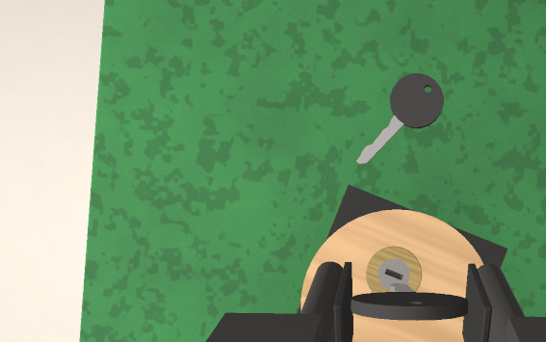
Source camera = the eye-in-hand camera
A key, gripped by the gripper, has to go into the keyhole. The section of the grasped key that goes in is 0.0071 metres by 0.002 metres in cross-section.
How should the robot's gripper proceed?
Swing the key's tail end 4 deg left, pivoting on its tip. Twist it 21 deg clockwise, as seen from its tail end. Shift the key 0.6 mm left and 2.5 mm up in the image. Then guide it straight in.

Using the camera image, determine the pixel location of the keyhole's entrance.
(394, 274)

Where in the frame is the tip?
(396, 286)

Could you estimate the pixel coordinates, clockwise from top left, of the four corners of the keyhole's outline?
(386, 268), (403, 275), (401, 280), (384, 273)

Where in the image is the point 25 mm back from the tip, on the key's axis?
(402, 294)

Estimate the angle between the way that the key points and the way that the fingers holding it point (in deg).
22

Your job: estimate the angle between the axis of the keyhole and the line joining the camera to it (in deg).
3

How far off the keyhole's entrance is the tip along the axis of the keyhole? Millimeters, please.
Unclear when looking along the axis: about 28 to 47 mm. A look from the side would help.

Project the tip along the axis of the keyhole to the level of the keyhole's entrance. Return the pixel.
(395, 280)
